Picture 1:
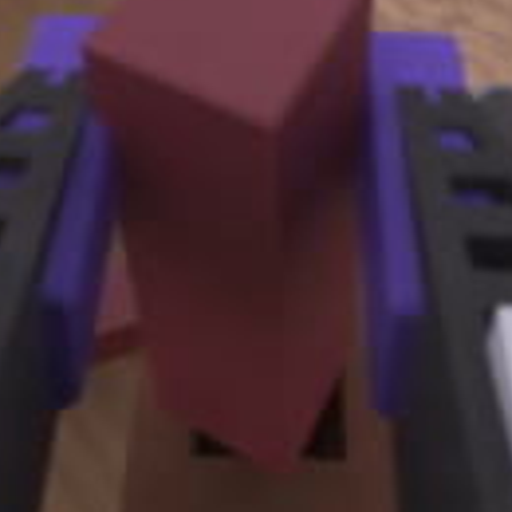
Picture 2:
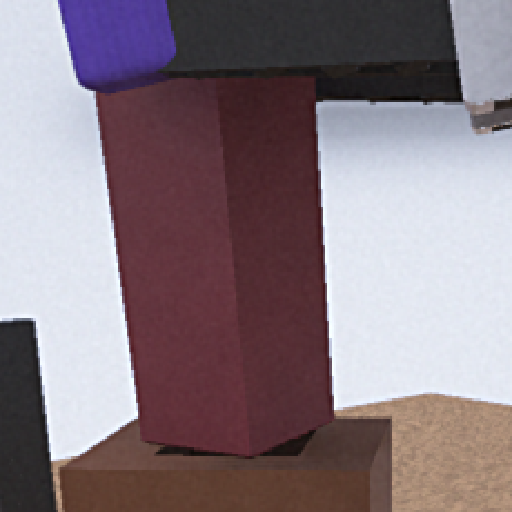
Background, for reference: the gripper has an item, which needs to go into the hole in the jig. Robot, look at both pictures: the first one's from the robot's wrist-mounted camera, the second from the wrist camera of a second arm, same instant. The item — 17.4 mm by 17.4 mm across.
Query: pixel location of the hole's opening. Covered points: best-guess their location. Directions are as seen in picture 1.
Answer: [270, 375]

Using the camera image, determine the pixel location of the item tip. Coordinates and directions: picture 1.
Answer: [258, 374]

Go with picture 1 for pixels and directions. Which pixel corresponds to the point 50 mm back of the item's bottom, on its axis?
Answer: [240, 117]

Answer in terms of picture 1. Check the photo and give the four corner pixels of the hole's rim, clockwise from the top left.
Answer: [203, 299], [342, 304], [346, 460], [190, 456]

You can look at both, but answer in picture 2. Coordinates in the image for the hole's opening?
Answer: [239, 440]

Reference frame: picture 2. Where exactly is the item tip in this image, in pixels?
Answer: [239, 433]

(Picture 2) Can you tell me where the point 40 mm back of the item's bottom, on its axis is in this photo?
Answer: [205, 83]

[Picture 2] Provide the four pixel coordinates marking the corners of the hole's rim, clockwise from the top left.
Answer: [152, 455], [188, 426], [319, 426], [298, 456]

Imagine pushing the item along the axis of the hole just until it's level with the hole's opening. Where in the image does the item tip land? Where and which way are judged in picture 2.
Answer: [240, 442]

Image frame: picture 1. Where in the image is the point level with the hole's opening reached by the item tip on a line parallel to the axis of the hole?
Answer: [258, 378]

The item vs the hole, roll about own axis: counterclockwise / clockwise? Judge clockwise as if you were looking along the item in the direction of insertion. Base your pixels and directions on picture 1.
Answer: clockwise

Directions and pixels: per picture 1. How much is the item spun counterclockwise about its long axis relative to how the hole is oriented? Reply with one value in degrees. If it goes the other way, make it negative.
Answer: -27

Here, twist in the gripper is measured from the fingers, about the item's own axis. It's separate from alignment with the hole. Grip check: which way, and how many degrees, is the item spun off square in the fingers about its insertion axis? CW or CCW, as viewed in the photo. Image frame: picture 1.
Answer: CW 27°

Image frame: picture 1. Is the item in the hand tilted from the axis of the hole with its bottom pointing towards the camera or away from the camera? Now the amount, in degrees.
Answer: towards, 1°

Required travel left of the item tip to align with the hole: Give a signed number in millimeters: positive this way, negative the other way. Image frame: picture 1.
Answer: -1.5

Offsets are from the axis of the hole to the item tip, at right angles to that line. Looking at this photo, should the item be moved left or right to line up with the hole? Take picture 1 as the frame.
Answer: It should be moved right.

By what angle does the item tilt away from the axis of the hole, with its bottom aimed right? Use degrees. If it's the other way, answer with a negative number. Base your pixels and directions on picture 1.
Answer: 5

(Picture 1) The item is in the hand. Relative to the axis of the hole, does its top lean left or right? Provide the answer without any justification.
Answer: left

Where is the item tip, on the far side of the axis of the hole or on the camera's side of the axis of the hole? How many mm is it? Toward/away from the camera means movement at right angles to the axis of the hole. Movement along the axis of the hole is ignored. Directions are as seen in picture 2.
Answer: camera's side, 1.6 mm

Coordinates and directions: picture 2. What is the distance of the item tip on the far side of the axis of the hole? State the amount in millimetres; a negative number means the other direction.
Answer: -1.6
